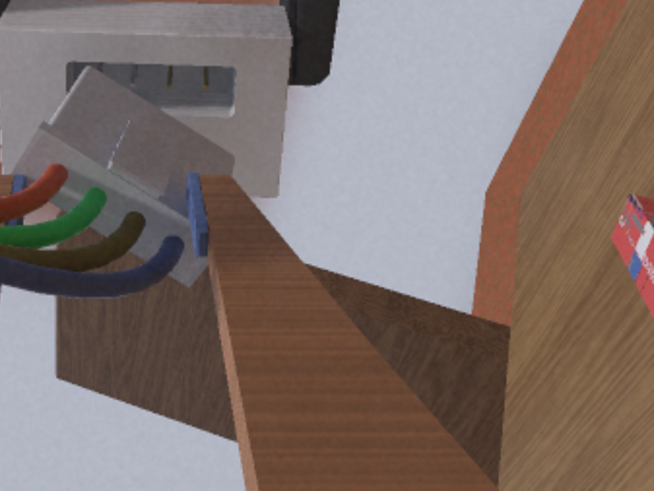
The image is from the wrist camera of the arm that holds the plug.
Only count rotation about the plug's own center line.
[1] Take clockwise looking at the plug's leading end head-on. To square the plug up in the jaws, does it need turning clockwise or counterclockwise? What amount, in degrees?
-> clockwise, 30°

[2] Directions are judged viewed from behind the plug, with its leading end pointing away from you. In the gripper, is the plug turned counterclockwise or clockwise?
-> clockwise

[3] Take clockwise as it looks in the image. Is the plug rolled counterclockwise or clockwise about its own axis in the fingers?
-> clockwise

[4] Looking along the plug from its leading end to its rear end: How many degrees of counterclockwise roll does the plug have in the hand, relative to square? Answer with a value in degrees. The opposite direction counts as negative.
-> 30
